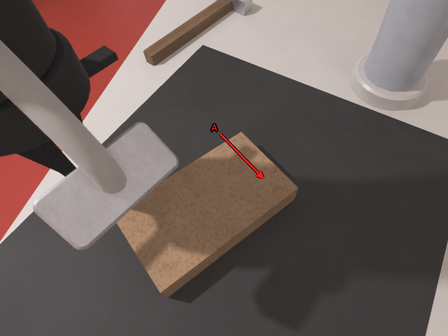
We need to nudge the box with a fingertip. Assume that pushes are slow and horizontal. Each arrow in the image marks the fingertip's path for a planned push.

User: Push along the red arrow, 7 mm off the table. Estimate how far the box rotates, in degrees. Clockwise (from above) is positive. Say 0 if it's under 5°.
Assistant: 29
